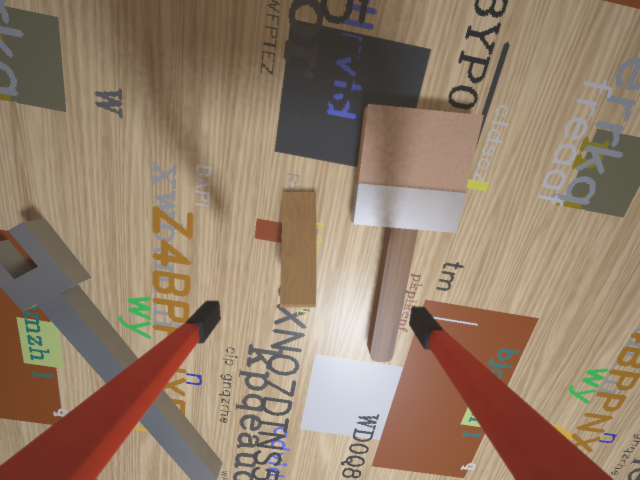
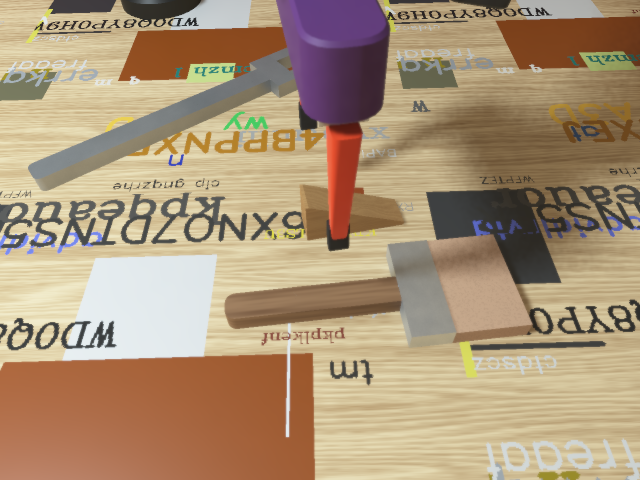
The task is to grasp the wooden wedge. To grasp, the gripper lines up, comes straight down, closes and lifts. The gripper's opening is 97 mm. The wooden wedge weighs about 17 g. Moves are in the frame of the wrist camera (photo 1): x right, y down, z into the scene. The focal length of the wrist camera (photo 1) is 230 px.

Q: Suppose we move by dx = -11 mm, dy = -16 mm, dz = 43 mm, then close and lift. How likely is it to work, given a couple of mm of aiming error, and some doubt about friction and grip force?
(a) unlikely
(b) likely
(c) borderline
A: b

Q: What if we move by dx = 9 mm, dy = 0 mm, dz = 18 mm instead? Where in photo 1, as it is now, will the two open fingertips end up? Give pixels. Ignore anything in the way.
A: (249, 300) and (413, 305)

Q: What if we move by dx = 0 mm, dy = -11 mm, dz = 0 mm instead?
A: (220, 289) and (409, 295)

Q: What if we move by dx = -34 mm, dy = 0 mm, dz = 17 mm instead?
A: (174, 301) and (339, 306)
